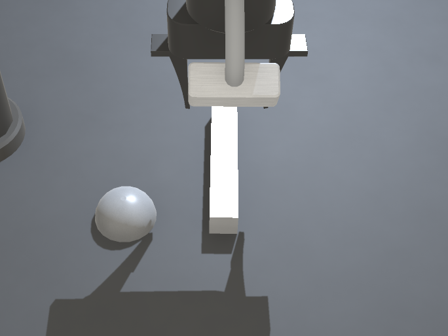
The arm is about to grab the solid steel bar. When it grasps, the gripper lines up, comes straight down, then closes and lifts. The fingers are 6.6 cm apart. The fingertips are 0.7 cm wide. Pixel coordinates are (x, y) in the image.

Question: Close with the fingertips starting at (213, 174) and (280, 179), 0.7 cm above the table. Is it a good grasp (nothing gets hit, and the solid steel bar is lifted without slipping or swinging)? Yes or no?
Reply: No
